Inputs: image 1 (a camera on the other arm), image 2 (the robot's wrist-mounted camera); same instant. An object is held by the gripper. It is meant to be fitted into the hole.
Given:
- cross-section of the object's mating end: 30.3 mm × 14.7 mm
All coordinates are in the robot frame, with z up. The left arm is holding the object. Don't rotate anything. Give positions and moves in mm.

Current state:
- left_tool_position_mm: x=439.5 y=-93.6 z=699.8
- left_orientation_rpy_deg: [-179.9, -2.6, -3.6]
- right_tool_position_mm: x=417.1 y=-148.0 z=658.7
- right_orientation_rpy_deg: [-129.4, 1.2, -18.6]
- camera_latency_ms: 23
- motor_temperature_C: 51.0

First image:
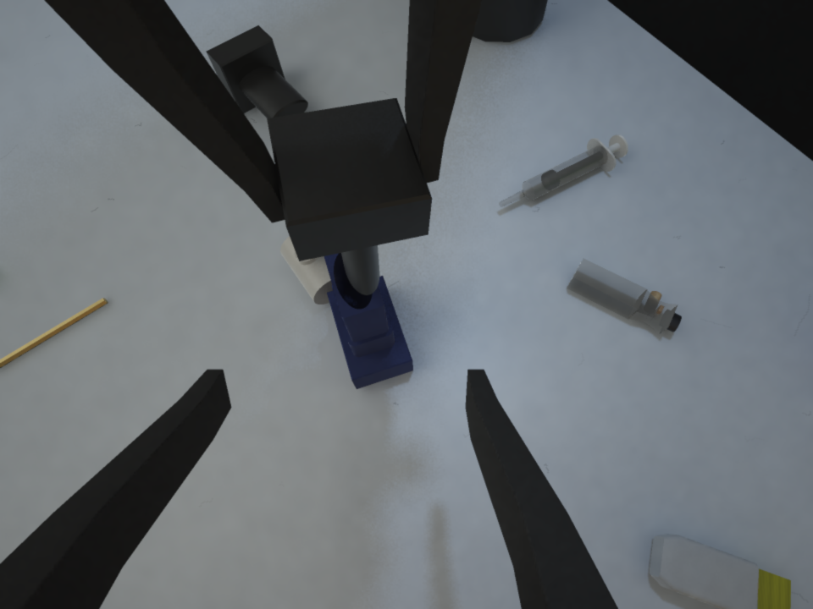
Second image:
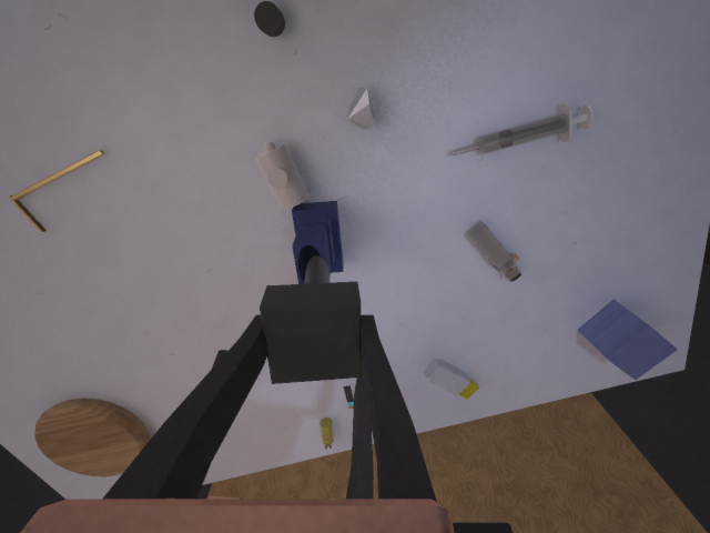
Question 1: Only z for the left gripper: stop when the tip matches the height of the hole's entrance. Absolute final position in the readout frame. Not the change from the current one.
x=439.5 y=-93.6 z=688.6

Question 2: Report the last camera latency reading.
23 ms
